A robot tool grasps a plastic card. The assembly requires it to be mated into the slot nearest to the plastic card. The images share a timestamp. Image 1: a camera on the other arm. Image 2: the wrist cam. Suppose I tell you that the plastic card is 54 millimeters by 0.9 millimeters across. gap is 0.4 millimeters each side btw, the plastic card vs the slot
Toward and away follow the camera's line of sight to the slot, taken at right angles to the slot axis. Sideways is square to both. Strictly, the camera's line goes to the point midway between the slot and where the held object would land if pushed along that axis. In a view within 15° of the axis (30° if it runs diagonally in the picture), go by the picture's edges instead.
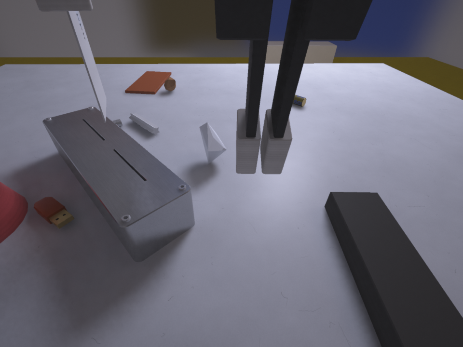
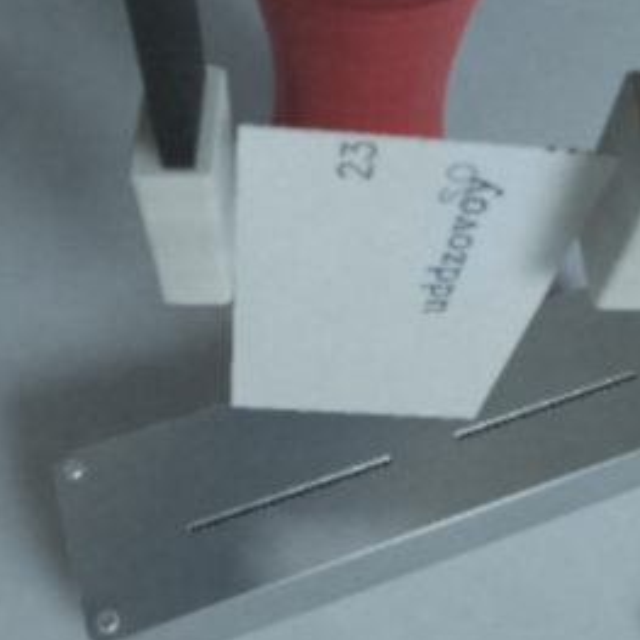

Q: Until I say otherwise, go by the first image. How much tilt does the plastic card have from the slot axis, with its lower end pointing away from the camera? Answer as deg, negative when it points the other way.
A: -5
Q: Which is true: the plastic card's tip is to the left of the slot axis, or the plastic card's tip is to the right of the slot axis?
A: left
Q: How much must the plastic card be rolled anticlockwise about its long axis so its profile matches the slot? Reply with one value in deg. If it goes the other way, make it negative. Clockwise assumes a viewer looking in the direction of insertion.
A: 21
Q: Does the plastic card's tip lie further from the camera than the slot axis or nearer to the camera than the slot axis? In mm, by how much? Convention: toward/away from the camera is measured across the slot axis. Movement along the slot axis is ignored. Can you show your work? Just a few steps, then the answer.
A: The first image: lower end at (105, 109), slot at (128, 163)
The second image: lower end at (353, 410), slot at (292, 494)
Let g be the gap along the axis, d the offset away from the first image's camera, and s the offset to the right in the first image
s ≈ -3.4 mm
In the first image it looks 41.3 mm out along the axis: 0.83 g + 0.56 d + 0.01 s = 41.3
In the second image it looks 14.6 mm across the axis (right is positive): 1.0 d + 0.01 s = 14.6
Solving: g = 39.9 mm, d = 14.6 mm
Answer: further, 14.6 mm
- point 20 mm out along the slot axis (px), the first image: (121, 141)
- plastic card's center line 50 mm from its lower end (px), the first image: (78, 27)
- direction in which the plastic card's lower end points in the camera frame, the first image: [0.01, 0.82, 0.57]
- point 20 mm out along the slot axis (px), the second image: (290, 464)
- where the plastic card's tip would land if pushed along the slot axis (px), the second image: (347, 477)
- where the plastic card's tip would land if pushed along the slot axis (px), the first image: (120, 155)
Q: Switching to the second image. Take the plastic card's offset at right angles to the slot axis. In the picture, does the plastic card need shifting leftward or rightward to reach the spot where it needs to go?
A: It needs shifting leftward.
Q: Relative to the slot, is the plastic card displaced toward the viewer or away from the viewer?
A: Away from the viewer
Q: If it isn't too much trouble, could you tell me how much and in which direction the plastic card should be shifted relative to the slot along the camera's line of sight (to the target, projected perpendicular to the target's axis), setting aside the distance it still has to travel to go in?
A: 4.9 mm toward the camera
